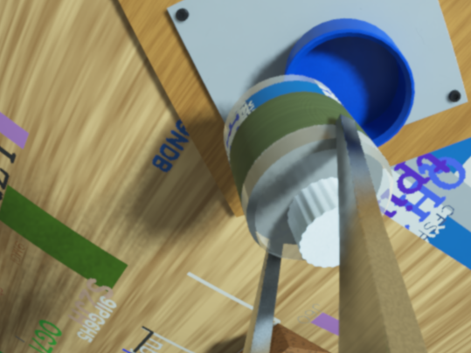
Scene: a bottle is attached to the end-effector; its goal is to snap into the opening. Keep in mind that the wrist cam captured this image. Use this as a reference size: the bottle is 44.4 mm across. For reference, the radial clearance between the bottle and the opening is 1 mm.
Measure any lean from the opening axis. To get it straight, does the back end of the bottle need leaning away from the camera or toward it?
Toward the camera

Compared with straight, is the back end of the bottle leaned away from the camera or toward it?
Away from the camera

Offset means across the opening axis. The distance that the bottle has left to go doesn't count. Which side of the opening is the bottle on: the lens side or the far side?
the far side

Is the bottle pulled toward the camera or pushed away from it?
pushed

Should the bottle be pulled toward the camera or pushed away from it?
pulled

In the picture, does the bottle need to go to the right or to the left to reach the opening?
It needs to go to the right.

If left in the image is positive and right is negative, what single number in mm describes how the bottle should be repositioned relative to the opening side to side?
-25.2 mm

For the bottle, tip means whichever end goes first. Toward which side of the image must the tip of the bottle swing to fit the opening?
Right
